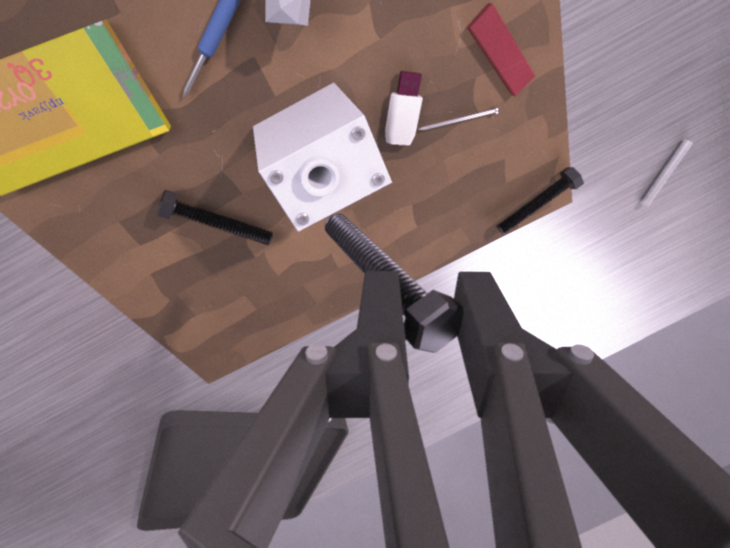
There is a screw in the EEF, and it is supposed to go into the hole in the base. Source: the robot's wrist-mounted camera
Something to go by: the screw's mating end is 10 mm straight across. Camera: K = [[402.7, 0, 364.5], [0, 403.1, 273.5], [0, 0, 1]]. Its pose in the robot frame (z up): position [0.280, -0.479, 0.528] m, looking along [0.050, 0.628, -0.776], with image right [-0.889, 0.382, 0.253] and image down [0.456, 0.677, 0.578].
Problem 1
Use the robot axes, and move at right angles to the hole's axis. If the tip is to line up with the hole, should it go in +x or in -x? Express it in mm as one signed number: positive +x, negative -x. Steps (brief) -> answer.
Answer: Move right ≈ 1.4 mm, along [-0.99, 0.10, 0.00]
Move away from the camera ≈ -4.5 mm, along [0.10, 0.99, 0.00]
x: 1.4 × -0.99 + -4.5 × 0.1 = -1.8 mm
Answer: -1.8

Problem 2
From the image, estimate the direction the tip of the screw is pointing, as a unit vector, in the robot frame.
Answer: [0.23, -0.10, -0.97]

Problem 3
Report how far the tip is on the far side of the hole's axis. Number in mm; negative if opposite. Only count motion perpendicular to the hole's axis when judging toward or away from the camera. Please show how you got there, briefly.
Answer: Tip at (335, 224), hole at (320, 179)
Gap along the axis ≈ 32.7 mm
Pushed straight in, it lands at (321, 189)
Its miss has a component of 9.5 px away from the camera
Scale that way ≈ 2.1 px/mm
Offset = 9.5 / 2.1 = 4.5 mm
Answer: 4.5

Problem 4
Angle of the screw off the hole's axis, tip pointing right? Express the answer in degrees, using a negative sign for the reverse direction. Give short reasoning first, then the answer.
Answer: Tip at (335, 224)
50 mm back along its center line: (408, 296)
If it were straight, that would be at (369, 307)
The difference has a component of 40.6 px right
At about 3.41 px/mm, that's 40.6 / 3.41 = 11.9 mm
Its back end leans asin(11.9 / 50) = 14° that way, so its tip points left
Answer: -14

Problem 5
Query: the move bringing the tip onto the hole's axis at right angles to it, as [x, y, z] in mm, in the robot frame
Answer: [-1.9, -4.3, 0.0]

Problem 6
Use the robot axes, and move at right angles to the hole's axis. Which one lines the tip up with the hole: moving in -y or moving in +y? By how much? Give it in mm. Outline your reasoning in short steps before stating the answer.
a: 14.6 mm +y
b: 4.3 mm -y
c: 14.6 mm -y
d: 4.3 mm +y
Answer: Move right ≈ 1.4 mm, along [-0.99, 0.10, 0.00]
Move away from the camera ≈ -4.5 mm, along [0.10, 0.99, 0.00]
y: 1.4 × 0.1 + -4.5 × 0.99 = -4.3 mm
Answer: b
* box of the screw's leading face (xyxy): [324, 212, 346, 235]
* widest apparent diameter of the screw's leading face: 25 px
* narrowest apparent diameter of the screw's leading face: 20 px
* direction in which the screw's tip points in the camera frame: [-0.49, -0.52, 0.70]
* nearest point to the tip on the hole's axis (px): (334, 213)
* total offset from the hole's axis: 4.7 mm
